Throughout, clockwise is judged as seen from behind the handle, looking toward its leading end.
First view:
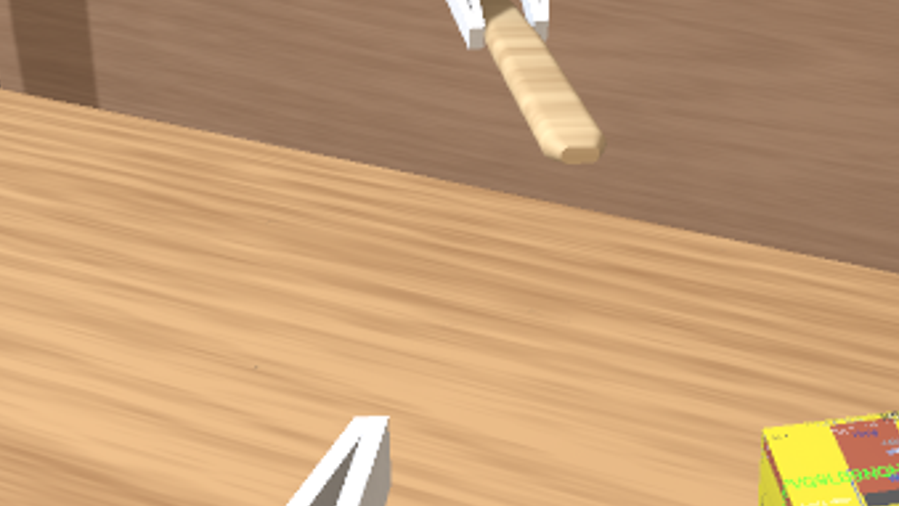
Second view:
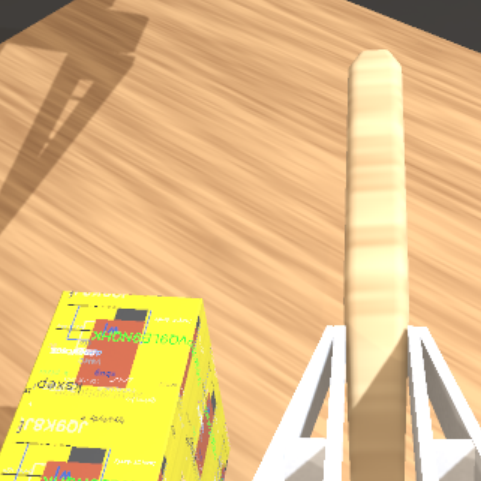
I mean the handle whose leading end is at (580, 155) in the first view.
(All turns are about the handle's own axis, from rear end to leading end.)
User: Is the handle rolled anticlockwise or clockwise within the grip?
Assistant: anticlockwise
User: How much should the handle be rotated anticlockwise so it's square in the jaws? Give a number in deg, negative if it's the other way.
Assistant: -5
